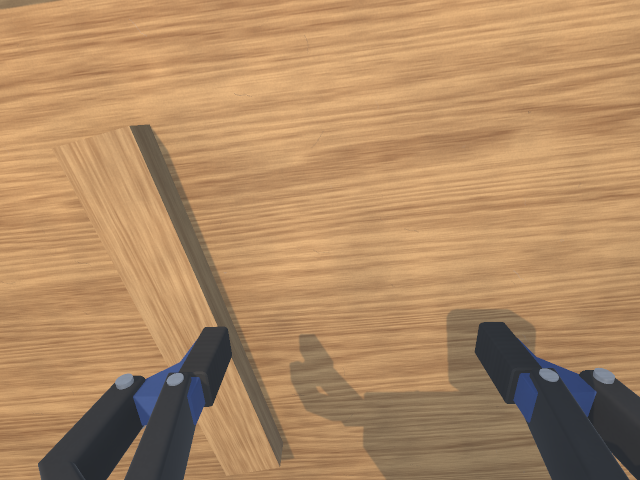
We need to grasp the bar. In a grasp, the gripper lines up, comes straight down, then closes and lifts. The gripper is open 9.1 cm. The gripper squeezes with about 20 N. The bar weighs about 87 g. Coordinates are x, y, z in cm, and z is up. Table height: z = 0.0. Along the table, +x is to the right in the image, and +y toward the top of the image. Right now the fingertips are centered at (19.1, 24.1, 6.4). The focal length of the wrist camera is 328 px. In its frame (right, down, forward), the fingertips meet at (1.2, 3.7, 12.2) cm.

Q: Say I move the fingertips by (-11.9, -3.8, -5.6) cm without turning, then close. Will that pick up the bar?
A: No

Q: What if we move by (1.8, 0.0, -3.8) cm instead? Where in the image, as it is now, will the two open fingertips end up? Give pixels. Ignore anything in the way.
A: (288, 290) and (479, 286)

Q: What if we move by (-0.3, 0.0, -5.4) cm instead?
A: (252, 274) and (425, 271)
